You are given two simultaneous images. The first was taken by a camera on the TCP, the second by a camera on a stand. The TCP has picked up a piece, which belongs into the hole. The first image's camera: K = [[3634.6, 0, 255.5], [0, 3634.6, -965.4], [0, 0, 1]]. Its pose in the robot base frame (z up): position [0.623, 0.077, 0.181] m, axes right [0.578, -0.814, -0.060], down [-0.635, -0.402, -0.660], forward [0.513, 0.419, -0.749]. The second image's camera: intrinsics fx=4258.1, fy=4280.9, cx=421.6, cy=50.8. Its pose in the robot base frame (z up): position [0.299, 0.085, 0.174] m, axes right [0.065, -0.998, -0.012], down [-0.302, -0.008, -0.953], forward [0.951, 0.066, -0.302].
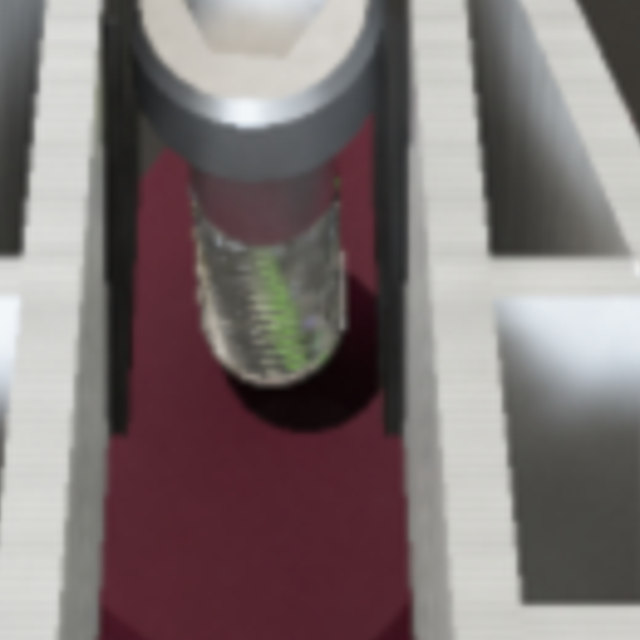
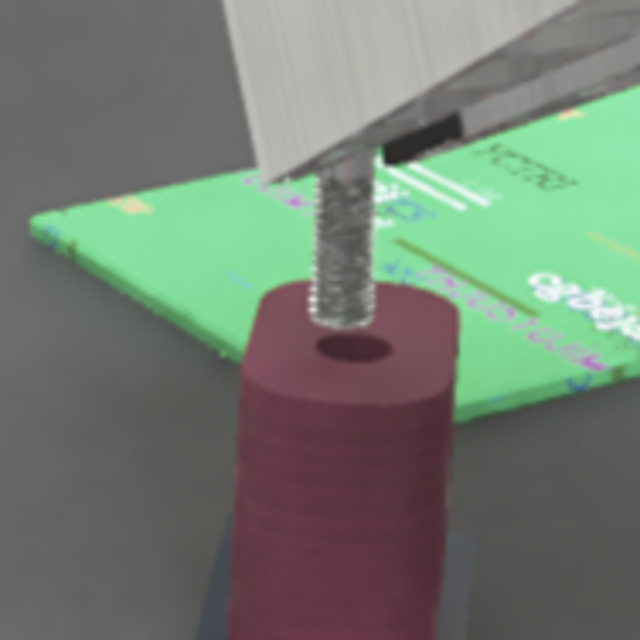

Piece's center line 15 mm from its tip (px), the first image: [263, 169]
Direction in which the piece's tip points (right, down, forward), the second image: [-0.02, 0.95, 0.30]
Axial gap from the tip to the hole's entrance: 3.0 mm
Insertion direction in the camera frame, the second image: [-0.06, 0.95, 0.31]
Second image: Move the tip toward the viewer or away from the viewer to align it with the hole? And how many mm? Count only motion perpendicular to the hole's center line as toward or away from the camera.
0.6 mm away
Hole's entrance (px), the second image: [354, 347]
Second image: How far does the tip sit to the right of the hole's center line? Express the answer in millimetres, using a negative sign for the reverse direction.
-1.3
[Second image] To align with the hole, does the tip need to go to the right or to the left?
Right
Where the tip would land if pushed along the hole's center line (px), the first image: [272, 341]
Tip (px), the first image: [272, 316]
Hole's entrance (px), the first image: [305, 345]
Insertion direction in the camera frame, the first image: [0.00, 0.63, 0.78]
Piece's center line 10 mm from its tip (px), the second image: [344, 216]
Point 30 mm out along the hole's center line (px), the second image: [372, 40]
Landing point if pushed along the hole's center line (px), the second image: [340, 349]
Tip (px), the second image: [342, 318]
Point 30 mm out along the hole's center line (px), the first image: [314, 57]
